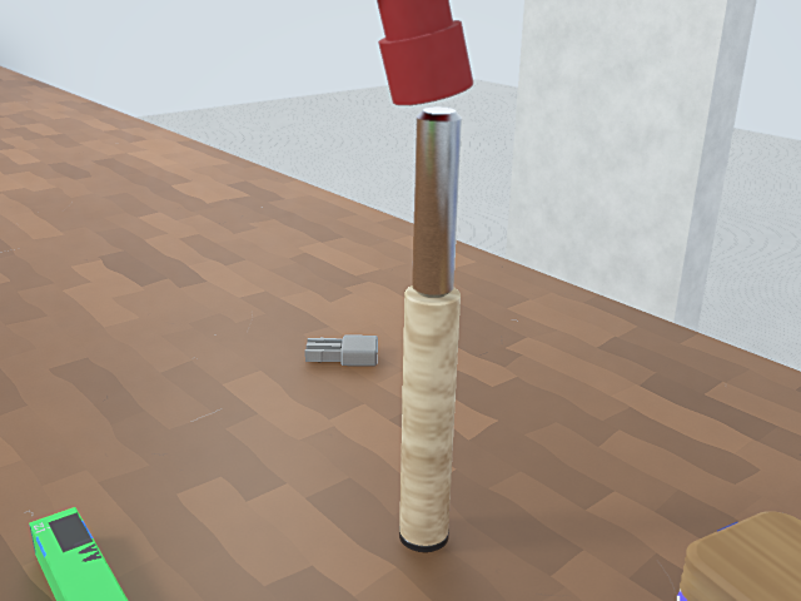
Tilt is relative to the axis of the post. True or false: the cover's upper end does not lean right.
true
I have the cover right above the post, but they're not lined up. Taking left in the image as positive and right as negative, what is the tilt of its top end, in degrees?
14°
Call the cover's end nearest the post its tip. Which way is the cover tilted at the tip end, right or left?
Right
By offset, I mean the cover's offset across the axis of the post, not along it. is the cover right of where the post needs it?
no
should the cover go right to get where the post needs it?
yes
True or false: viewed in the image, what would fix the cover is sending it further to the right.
True
